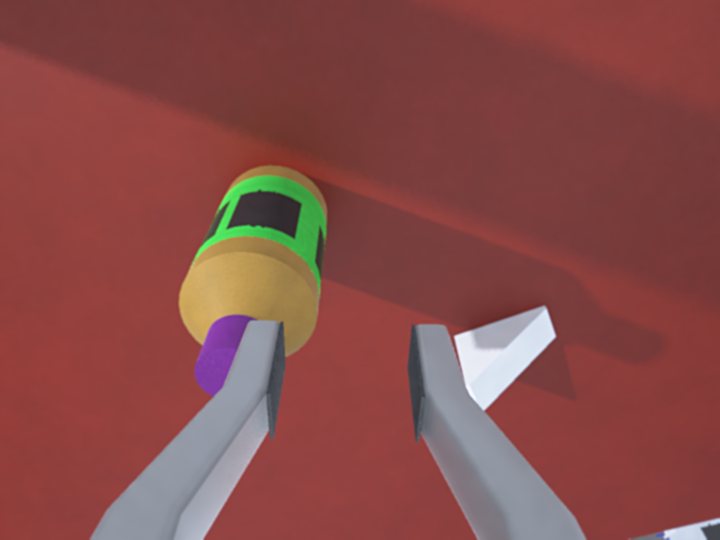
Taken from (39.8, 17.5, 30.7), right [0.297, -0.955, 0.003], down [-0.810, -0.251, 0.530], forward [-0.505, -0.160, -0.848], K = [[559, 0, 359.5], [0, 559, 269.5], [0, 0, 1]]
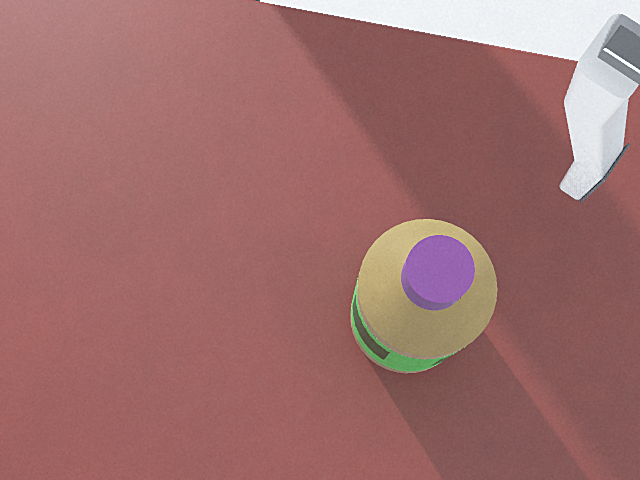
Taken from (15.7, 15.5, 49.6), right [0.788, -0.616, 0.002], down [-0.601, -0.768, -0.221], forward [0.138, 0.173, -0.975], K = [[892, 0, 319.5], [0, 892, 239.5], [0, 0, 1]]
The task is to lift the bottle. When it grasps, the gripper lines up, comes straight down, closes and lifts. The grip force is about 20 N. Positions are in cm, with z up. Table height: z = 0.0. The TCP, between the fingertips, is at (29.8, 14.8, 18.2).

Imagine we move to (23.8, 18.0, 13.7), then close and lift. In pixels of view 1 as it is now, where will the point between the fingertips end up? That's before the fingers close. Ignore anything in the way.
(228, 365)

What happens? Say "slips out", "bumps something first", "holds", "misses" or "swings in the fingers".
holds
